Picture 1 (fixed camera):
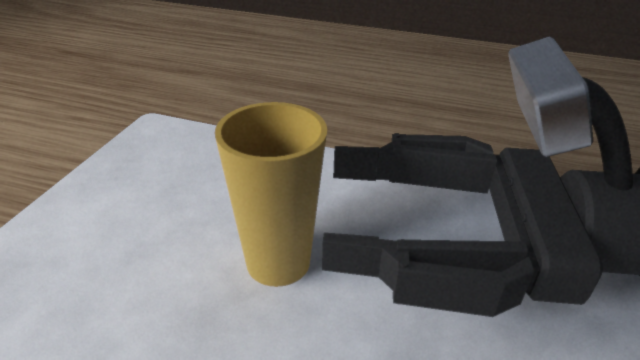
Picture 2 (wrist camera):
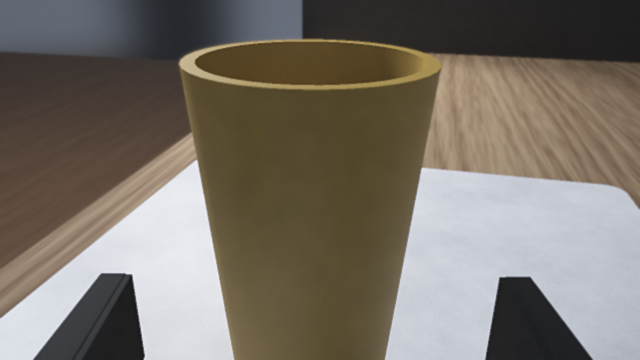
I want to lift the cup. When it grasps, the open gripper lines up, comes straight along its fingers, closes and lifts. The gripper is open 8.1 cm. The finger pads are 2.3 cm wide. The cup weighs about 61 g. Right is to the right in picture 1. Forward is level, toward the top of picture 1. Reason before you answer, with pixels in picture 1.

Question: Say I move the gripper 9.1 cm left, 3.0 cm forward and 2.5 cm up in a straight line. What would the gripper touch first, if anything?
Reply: Path of the gripper's tip: [329, 201] to [188, 140]
Height above the table: 5.7 cm to 8.3 cm
After 4.5 cm, a finger hits the cup at [259, 201].
Answer: The cup
